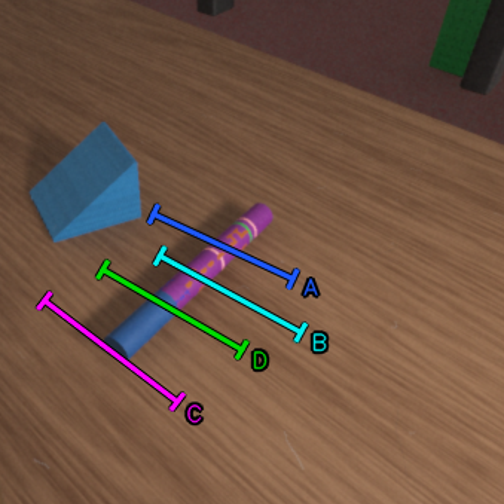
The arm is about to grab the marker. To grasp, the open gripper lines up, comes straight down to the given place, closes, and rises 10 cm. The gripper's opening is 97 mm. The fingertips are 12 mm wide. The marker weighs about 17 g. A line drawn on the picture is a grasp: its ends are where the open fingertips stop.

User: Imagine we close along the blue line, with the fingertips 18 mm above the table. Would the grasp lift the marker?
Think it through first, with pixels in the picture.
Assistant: Open fingertips: (153, 214) and (292, 278)
Way in: clear.
Between the pads: nothing. They close 2 mm short of it.
Answer: No.
